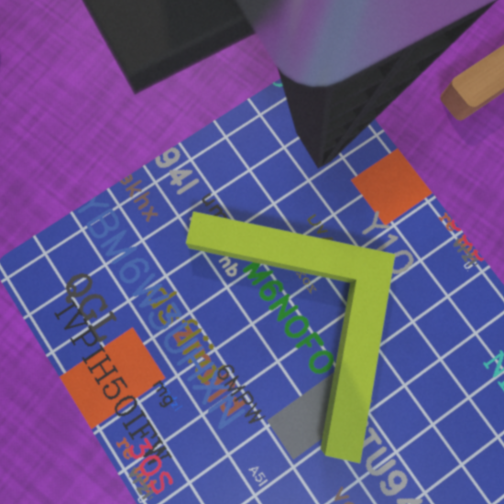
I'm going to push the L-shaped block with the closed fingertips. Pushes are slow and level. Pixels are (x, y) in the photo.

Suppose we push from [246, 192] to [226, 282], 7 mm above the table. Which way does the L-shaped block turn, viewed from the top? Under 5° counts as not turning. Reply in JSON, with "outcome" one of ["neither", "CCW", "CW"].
{"outcome": "CCW"}
